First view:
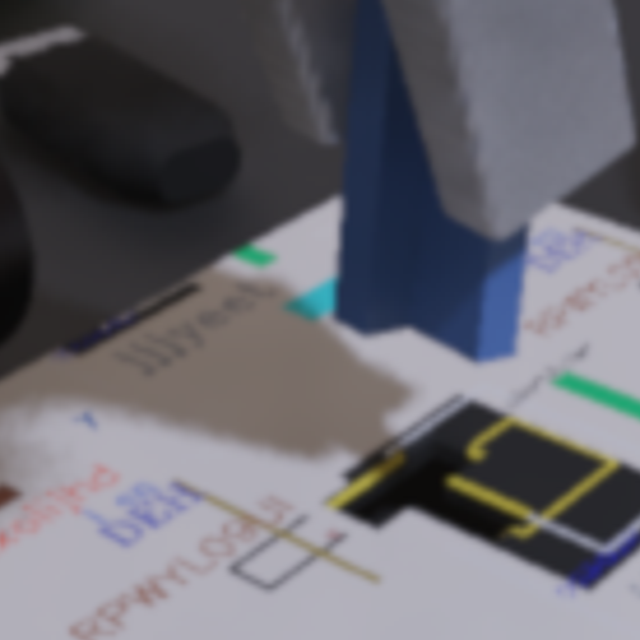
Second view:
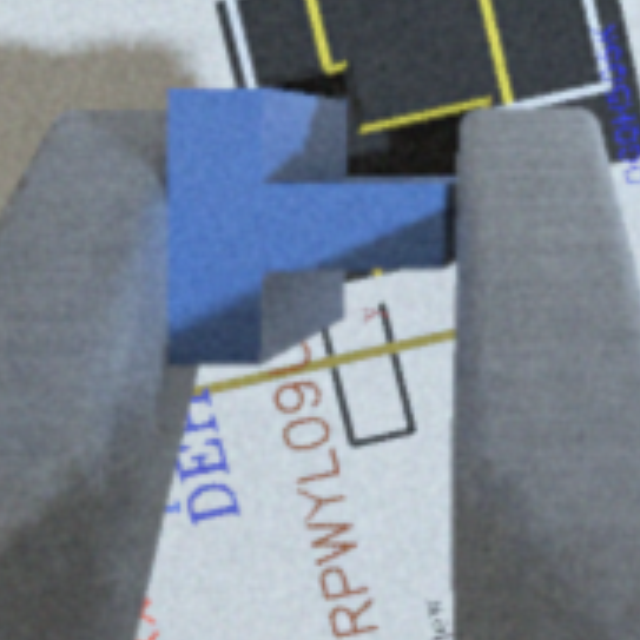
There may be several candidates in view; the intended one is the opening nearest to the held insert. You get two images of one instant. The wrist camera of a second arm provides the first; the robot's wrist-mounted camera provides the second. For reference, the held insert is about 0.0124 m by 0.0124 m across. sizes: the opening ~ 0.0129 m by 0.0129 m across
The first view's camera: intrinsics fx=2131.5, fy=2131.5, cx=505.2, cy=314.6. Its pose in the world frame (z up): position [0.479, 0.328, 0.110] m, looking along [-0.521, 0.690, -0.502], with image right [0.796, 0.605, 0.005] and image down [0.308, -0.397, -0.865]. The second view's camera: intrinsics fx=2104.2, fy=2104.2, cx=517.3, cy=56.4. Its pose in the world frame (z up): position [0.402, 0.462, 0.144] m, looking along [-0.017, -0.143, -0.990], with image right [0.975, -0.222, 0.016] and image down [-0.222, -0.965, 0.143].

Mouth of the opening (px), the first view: [445, 494]
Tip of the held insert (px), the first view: [444, 333]
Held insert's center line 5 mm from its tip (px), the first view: [450, 272]
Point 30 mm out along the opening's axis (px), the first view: [441, 158]
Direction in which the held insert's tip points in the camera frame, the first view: [-0.10, 0.94, 0.34]
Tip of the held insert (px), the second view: [378, 210]
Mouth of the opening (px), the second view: [391, 162]
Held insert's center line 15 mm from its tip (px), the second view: [341, 218]
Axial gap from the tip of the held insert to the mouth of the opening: 15.0 mm
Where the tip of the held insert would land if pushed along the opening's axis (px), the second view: [390, 159]
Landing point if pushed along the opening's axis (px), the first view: [446, 493]

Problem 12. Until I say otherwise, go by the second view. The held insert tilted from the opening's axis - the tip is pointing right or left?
Right

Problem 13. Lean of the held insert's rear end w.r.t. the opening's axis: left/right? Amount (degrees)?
4° left

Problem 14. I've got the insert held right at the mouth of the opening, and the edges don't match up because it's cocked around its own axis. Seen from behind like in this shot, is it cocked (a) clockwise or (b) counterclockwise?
a

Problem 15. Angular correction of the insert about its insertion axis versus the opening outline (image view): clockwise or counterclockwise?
counterclockwise

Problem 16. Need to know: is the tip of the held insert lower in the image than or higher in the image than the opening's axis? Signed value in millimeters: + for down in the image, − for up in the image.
-0.1

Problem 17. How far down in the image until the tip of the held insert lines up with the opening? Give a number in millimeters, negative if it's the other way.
+0.1

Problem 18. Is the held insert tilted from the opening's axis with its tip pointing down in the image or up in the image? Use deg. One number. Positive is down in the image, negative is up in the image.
+11
